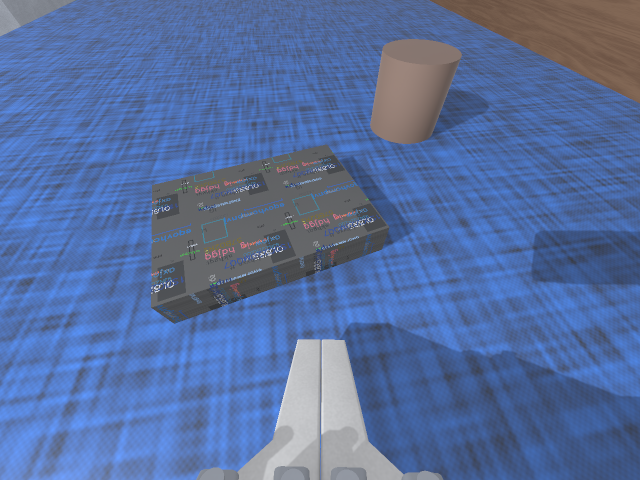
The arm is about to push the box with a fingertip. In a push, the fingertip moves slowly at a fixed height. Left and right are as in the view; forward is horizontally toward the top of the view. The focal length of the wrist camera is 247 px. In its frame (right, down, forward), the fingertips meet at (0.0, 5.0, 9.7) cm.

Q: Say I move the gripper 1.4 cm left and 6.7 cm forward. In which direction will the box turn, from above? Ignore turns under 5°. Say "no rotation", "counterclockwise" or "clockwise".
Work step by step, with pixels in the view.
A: The push goes from (321, 366) to (296, 234).
In the view, it goes mostly up.
The center of mass is at (265, 216).
The push's line passes right of the center of mass.
Pushing up, right of the center of mass, turns it counterclockwise.
Answer: counterclockwise
